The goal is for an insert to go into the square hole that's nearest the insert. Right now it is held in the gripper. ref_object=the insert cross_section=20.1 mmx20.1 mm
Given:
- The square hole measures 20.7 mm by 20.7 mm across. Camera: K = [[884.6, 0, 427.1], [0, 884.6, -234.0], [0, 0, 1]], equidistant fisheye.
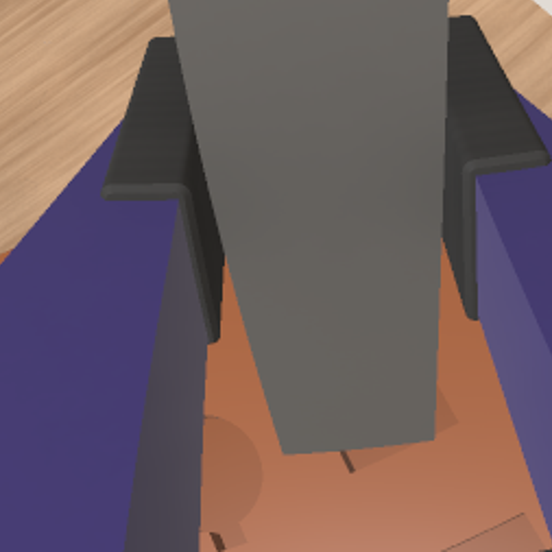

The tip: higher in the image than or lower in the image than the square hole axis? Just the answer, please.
Lower
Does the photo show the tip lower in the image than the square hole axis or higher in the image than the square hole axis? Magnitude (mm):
Lower, 3 mm
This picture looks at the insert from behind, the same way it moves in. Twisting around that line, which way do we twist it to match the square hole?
Counterclockwise.
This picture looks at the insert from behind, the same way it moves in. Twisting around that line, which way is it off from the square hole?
Clockwise.
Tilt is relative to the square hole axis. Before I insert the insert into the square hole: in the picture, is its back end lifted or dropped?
Lifted
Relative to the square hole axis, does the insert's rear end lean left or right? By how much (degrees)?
Right, 12°
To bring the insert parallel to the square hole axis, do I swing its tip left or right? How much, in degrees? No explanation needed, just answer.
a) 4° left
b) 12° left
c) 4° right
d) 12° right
d
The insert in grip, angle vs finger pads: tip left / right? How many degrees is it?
0°
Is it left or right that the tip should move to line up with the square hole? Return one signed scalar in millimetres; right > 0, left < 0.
-5
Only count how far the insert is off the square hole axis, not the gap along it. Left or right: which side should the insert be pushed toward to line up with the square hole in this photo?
left
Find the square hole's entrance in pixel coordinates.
(378, 399)
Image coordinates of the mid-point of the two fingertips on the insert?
(318, 98)
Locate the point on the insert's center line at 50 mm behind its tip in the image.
(325, 172)
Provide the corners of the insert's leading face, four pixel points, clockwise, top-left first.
(283, 344), (405, 333), (425, 437), (291, 450)
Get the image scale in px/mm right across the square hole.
5.7
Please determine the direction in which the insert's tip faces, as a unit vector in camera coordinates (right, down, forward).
[-0.01, 0.92, 0.39]
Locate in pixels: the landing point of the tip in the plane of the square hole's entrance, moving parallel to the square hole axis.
(404, 416)
